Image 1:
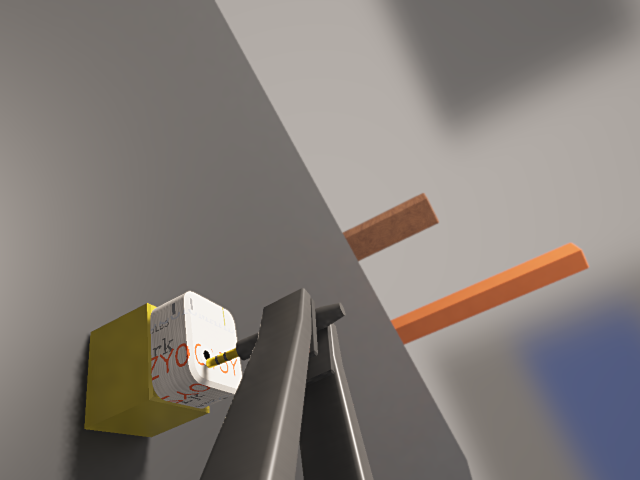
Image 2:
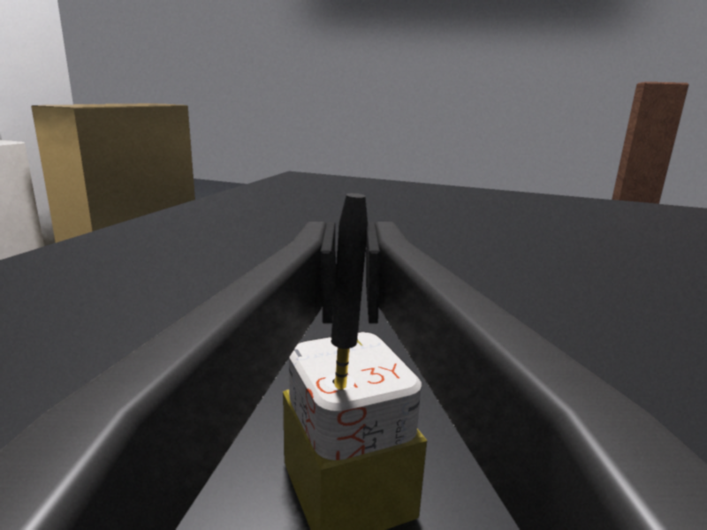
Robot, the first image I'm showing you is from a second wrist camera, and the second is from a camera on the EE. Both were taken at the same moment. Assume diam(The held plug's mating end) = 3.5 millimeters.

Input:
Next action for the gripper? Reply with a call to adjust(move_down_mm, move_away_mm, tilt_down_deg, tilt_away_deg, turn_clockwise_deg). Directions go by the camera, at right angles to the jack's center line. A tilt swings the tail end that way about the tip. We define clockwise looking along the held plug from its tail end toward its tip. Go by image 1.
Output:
adjust(-3.0, 3.2, -2, -2, 0)
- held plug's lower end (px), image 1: (207,364)
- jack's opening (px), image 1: (206,355)
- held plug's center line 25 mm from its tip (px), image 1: (268,339)
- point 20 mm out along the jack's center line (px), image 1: (252,334)
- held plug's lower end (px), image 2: (340,387)
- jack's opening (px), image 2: (339,381)
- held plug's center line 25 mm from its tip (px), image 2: (347,304)
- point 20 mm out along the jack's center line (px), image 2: (341,318)
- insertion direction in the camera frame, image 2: [-0.03, 0.94, 0.34]
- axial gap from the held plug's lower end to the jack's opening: 1 mm
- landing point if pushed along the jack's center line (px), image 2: (340,390)
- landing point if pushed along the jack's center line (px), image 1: (205,365)
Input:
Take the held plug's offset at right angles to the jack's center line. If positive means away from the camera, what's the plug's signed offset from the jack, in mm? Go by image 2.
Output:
-4 mm
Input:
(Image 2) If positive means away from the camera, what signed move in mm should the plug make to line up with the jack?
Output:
+4 mm
